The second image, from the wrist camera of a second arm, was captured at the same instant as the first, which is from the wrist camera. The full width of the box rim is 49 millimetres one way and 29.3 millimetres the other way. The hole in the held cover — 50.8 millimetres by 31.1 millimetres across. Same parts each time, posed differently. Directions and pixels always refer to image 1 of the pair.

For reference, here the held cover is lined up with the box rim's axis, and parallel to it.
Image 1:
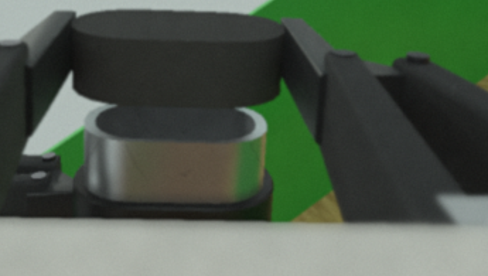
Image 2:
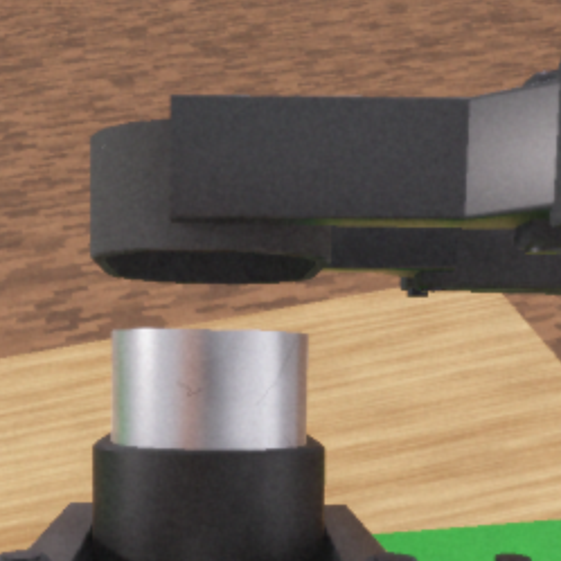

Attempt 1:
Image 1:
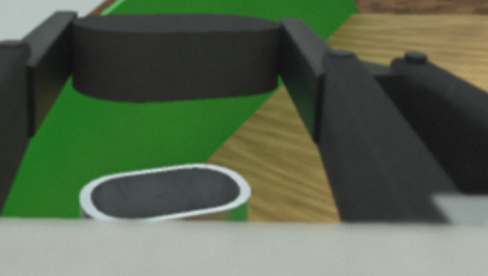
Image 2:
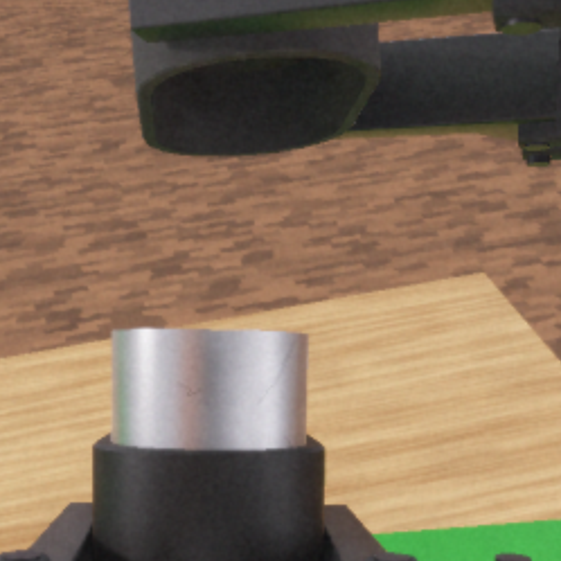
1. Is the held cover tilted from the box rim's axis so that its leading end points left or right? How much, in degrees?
0 degrees

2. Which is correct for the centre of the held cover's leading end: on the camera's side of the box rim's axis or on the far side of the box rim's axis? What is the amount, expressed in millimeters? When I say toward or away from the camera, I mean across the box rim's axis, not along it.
Camera's side, 6.0 mm

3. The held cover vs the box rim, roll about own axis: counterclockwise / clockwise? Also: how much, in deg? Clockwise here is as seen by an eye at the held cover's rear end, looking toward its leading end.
Counterclockwise, 2 degrees

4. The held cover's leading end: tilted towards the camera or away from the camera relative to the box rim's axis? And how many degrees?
Towards, 5 degrees

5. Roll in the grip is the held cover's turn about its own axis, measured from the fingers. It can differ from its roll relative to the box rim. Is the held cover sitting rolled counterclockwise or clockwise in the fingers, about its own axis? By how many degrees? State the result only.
Counterclockwise, 21 degrees
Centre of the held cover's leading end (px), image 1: (177, 83)
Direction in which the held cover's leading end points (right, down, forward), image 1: [-0.04, 0.99, 0.13]
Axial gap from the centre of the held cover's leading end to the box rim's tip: 34.2 mm

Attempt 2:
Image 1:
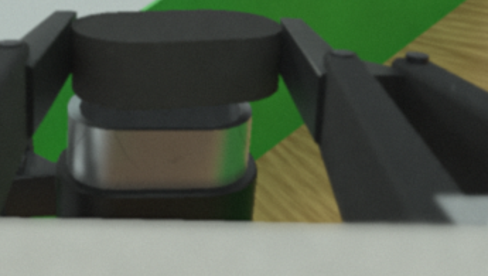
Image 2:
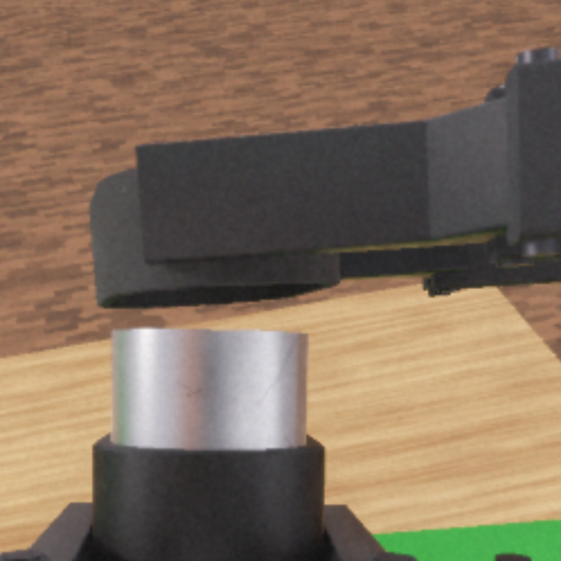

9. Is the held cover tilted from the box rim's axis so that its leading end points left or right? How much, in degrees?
Right, 1 degree

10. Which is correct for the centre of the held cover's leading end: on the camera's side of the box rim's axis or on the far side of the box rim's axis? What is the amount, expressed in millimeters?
Far side, 0.4 mm

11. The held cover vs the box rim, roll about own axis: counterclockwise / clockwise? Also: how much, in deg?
Counterclockwise, 10 degrees

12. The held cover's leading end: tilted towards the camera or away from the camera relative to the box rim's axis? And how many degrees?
Towards, 4 degrees

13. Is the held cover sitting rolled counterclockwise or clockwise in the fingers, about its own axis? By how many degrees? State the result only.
Counterclockwise, 16 degrees
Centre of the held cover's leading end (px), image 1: (177, 84)
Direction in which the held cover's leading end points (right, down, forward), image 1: [-0.04, 0.98, 0.22]
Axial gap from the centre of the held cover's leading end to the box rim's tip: 6.3 mm

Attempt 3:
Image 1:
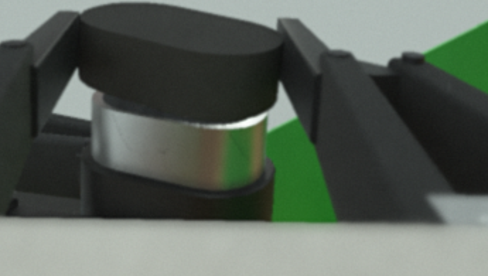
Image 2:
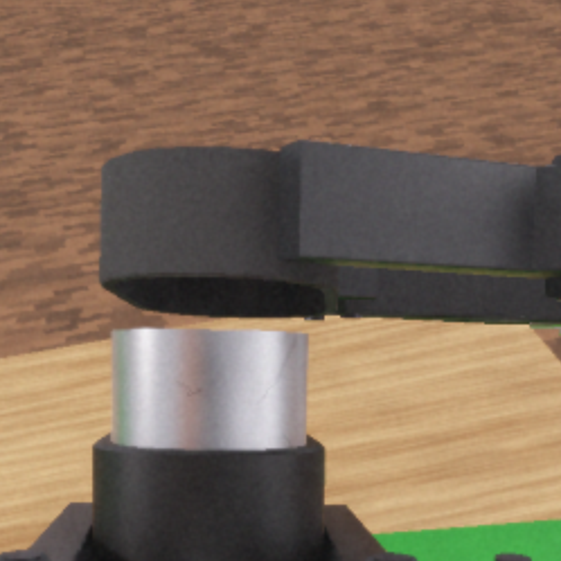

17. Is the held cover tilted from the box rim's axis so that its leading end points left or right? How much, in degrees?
Left, 2 degrees

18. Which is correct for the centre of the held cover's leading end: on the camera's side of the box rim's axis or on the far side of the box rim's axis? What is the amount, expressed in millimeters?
Camera's side, 2.4 mm

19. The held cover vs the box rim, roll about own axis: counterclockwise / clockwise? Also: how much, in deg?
Clockwise, 7 degrees

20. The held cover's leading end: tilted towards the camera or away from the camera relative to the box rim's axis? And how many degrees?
Away, 2 degrees

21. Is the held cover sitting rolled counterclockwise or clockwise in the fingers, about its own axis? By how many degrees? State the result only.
Clockwise, 31 degrees
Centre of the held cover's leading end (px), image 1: (175, 84)
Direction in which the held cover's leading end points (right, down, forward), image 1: [-0.08, 0.96, 0.25]
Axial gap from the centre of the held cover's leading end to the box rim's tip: 5.6 mm
